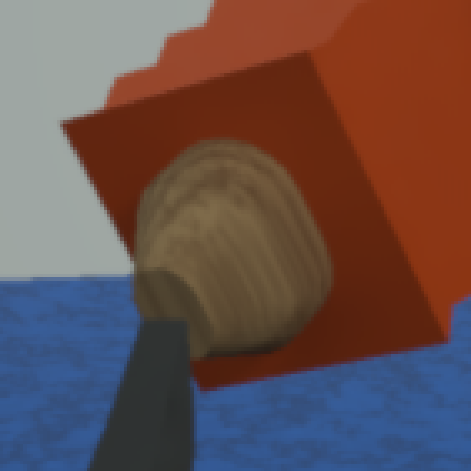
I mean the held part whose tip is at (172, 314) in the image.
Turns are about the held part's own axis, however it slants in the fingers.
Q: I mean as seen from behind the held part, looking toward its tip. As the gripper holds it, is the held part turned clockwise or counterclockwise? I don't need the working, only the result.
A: Counterclockwise
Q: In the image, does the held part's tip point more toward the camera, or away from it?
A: Toward
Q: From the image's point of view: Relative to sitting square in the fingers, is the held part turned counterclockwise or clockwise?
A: Clockwise
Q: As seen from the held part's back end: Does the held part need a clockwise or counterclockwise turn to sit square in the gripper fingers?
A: Clockwise
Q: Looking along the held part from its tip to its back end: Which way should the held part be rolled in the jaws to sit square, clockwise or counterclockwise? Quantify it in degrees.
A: Counterclockwise, 16 degrees
